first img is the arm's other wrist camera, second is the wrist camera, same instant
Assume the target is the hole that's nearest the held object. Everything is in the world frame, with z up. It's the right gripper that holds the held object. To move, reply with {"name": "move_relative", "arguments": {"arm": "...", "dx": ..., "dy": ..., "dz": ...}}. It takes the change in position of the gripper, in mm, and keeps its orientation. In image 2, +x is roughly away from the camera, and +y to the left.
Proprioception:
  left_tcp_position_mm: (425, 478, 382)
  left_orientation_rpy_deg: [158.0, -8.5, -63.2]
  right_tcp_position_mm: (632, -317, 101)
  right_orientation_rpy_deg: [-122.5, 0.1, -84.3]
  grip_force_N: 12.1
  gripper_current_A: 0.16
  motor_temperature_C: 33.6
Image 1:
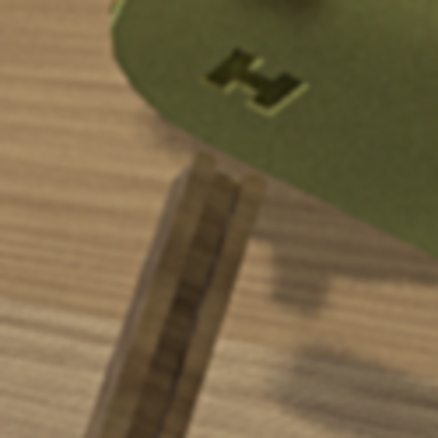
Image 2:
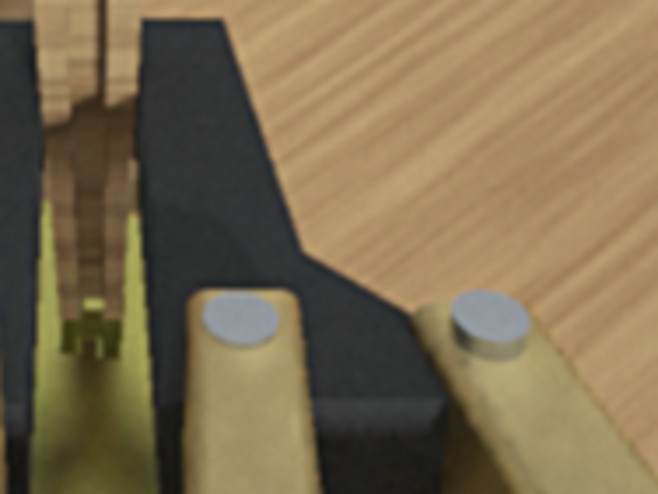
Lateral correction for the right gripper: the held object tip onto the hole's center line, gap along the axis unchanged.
{"name": "move_relative", "arguments": {"arm": "right", "dx": -1, "dy": 0, "dz": 0}}
